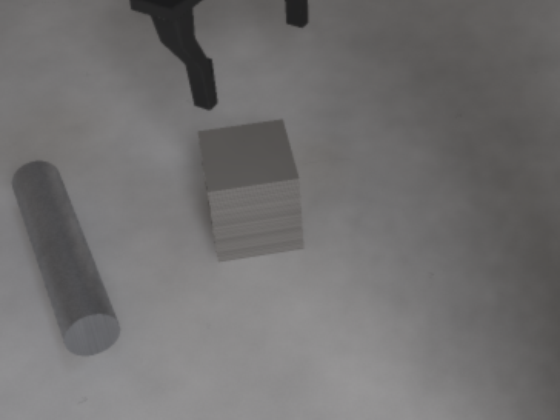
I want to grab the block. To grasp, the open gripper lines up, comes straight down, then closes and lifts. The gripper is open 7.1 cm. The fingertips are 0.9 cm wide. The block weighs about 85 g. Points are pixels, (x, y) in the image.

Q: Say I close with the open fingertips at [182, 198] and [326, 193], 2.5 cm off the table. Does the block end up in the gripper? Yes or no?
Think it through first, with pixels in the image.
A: Way in: clear.
The fingers overlap it by 2.0 cm from their tips.
Width at the pads: 4.4 cm
Once gripped, the pads press on it about 10° from head-on.
Weight: about 85 g
Center of mass: [250, 190], 0.8 cm horizontally from the middle of where it's gripped
The pads can hold that.
Answer: Yes
